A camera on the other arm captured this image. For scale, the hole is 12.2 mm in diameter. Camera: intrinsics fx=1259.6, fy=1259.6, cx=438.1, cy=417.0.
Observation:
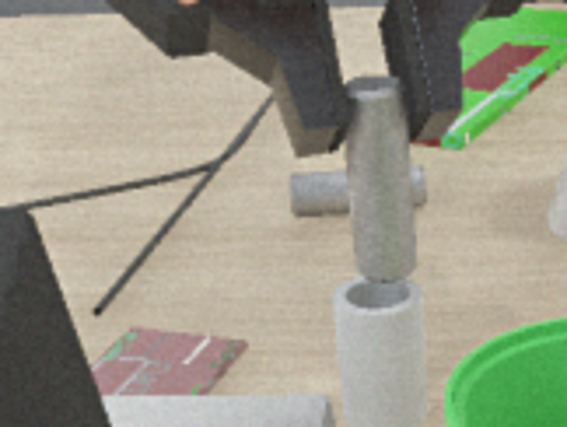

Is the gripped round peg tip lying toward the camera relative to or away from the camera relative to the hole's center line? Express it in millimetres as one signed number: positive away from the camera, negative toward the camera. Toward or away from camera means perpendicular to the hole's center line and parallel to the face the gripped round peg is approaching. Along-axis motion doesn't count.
0
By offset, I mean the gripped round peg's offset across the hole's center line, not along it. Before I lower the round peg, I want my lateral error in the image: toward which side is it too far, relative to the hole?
The right.
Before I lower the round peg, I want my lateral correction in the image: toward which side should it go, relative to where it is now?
The left.
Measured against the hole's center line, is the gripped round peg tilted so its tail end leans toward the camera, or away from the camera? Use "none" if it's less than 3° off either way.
none
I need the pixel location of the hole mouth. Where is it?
(377, 294)
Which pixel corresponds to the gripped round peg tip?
(387, 271)
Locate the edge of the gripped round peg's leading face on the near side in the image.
(387, 282)
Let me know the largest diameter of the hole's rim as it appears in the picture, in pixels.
65 px
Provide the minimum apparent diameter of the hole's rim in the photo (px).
29 px
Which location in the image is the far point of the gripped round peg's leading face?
(386, 261)
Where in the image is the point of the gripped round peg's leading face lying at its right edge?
(412, 269)
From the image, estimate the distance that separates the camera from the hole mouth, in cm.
23.4 cm
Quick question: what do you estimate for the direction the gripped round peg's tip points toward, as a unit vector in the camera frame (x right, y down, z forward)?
[0.05, 0.85, 0.52]
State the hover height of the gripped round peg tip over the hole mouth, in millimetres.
4 mm
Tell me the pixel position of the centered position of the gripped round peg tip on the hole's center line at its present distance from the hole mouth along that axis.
(376, 273)
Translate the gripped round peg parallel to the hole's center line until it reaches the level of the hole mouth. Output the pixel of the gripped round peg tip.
(388, 292)
